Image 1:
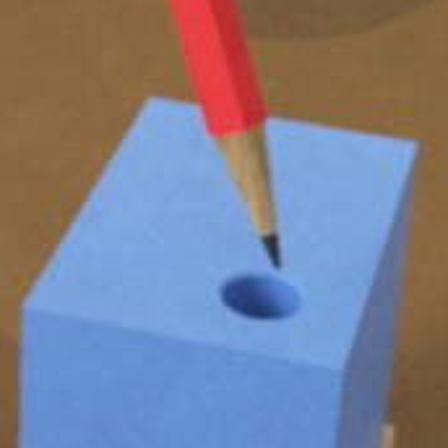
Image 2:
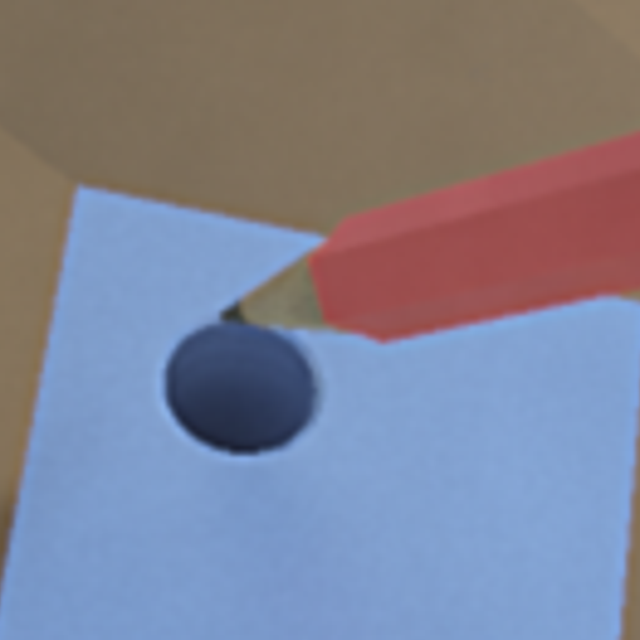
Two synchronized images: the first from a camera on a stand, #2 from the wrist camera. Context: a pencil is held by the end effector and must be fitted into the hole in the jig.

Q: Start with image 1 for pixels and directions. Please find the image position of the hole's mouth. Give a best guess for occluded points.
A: [263, 294]
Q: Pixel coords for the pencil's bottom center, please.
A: [278, 268]
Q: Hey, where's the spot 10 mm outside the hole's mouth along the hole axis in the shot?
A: [268, 231]
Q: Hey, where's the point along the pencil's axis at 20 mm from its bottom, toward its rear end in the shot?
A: [237, 125]
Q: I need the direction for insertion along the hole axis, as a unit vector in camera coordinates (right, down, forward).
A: [-0.04, 0.89, 0.45]
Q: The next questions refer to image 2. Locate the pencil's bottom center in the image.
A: [224, 316]
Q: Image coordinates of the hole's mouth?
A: [241, 384]
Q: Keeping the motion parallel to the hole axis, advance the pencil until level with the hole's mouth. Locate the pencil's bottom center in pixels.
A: [216, 351]
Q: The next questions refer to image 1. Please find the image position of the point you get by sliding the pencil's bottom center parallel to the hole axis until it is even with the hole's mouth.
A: [274, 307]
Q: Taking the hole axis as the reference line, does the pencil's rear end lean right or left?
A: left
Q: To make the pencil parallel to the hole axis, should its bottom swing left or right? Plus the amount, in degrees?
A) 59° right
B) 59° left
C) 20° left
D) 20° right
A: C
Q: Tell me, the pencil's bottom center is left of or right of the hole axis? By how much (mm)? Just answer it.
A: 1.7 mm right
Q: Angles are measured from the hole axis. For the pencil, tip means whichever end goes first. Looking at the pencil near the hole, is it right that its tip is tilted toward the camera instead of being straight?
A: Yes
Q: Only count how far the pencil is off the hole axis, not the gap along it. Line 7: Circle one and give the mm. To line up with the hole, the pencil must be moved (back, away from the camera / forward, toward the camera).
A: Back, away from the camera, 2.7 mm
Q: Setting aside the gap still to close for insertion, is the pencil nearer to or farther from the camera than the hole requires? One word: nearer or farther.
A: nearer
